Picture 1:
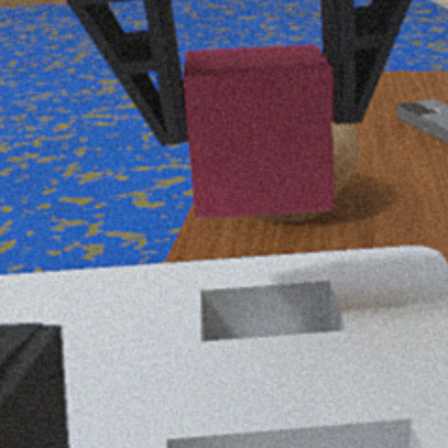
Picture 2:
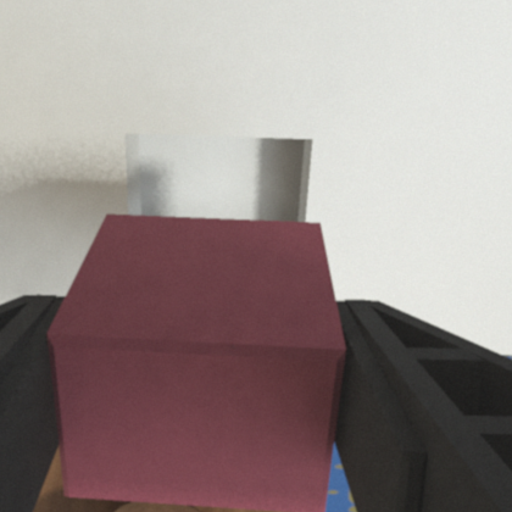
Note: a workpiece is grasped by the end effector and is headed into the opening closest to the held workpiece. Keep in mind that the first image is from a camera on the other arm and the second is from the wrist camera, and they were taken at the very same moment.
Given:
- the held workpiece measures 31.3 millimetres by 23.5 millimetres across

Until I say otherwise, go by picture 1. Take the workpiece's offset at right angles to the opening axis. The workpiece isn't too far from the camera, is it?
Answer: Yes, it is.
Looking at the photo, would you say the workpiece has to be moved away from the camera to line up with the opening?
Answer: No
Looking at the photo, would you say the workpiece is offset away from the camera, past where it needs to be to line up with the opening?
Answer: Yes
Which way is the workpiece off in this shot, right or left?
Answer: It's off to the left.
